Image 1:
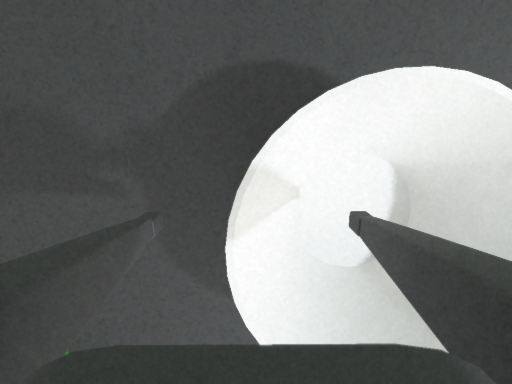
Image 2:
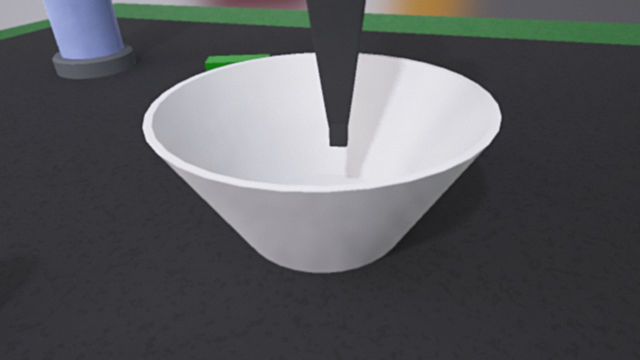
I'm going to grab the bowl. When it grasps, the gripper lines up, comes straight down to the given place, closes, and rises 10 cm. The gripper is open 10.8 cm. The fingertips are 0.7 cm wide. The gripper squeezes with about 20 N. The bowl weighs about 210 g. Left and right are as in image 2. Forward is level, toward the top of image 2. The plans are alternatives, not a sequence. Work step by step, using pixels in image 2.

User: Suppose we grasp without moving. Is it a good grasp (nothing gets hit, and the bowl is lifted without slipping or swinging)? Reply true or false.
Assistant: Open fingertips: [339, 139] and [350, 77]
Their height above the table: 4.4 cm
Way in: clear.
The fingers overlap it by 3.0 cm from their tips.
Width at the pads: 1.9 cm
Once gripped, the pads press on it about 15° from head-on.
Weight: about 210 g
Center of mass: [322, 169], 7.6 cm horizontally from the middle of where it's gripped
That's more twist than the pads can resist.
Answer: false

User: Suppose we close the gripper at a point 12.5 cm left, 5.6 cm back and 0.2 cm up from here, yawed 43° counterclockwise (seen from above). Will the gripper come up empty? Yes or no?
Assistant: Open fingertips: [106, 113] and [160, 181]
Their height above the table: 4.6 cm
Way in: a finger hits the bowl at [144, 130].
Answer: Yes
